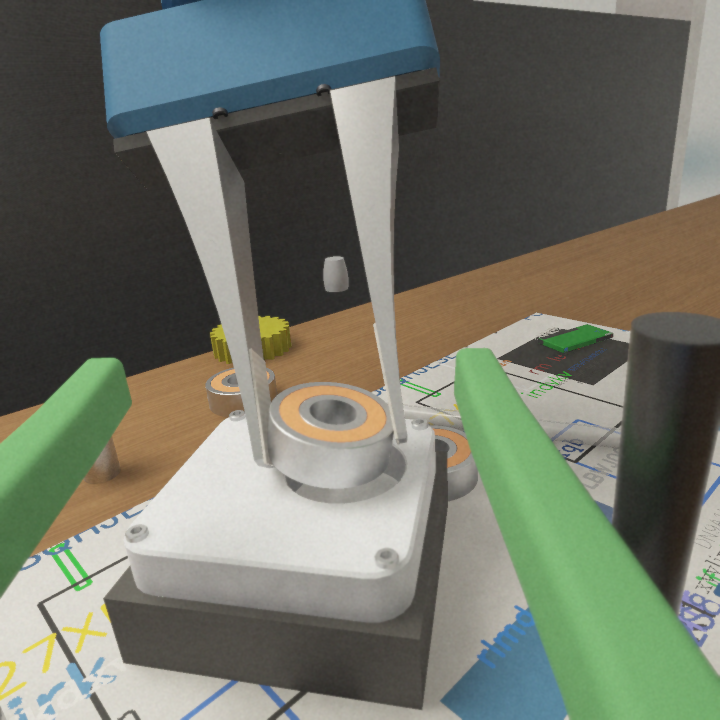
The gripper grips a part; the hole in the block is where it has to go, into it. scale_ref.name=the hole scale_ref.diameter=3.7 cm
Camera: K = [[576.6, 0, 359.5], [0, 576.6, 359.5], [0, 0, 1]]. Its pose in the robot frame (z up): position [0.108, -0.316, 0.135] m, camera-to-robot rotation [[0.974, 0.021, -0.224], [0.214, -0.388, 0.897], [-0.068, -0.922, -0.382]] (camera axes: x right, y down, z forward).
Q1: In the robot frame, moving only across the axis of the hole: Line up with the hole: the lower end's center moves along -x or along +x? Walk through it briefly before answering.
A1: Move right ≈ 4.4 mm, along [0.95, 0.30, 0.00]
Move farther from the camera ≈ 1.7 mm, along [-0.30, 0.95, 0.00]
x: 4.4 × 0.95 + 1.7 × -0.3 = 3.7 mm
=> +x
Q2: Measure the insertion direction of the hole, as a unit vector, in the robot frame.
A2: [0.00, 0.00, -1.00]
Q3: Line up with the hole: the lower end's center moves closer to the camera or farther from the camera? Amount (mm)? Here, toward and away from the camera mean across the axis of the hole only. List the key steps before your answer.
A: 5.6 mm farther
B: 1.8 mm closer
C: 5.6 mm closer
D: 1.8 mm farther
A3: Lower end at [328, 449], hole at [345, 465]
Gap along the axis ≈ 7.3 mm
Pushed straight in, it lands at [330, 470]
Its miss has a component of 3.2 px closer to the camera
Scale that way ≈ 1.81 px/mm
Offset = 3.2 / 1.81 = 1.8 mm
=> D
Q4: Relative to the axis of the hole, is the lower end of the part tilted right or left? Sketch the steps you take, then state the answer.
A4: Lower end at [328, 449]
10 mm back along its center line: [332, 420]
If it were straight, that would be at [325, 419]
The difference has a component of 6.4 px right
At about 3.45 px/mm, that's 6.4 / 3.45 = 1.9 mm
Its tail end leans asin(1.9 / 10) = 11° that way, so its lower end points left
=> left
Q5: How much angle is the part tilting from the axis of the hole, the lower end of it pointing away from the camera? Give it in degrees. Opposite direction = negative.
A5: +4
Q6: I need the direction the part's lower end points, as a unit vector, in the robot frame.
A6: [-0.20, 0.01, -0.98]
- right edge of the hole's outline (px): [404, 458]
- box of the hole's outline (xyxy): [284, 434, 405, 502]
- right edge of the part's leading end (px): [388, 452]
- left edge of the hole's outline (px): [284, 471]
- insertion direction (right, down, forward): [0.07, 0.92, 0.38]
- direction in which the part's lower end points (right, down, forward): [-0.12, 0.89, 0.43]
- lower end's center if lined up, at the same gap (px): [343, 444]
